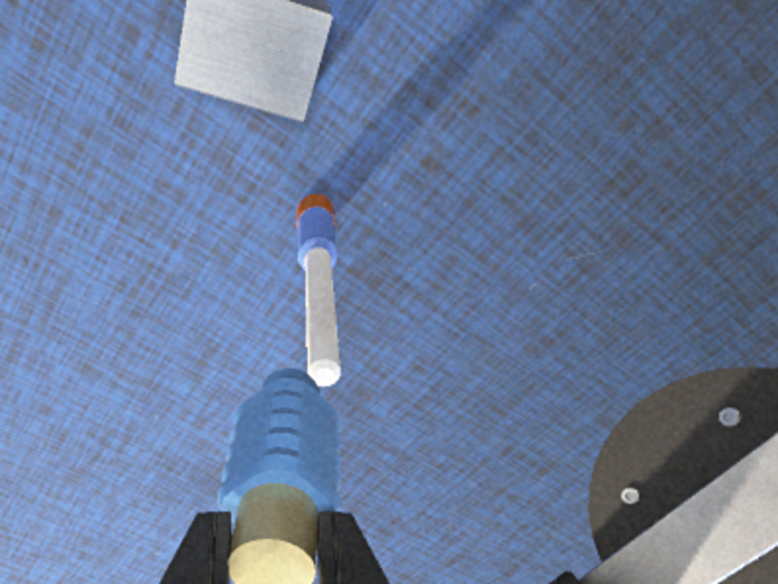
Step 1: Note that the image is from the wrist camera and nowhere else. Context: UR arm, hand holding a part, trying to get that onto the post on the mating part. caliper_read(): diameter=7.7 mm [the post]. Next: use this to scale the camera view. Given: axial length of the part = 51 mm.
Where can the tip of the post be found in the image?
[324, 376]
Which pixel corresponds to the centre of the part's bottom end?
[290, 392]
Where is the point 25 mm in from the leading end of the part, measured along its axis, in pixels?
[282, 465]
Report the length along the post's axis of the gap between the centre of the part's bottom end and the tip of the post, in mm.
10
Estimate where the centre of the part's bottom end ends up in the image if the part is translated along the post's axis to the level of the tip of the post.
[290, 366]
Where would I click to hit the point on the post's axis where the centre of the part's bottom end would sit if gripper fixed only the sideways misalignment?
[325, 403]
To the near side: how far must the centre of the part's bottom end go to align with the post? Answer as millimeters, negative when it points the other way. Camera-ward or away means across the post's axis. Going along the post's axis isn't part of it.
-3
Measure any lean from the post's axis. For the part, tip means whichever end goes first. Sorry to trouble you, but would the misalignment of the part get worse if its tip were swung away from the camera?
Yes
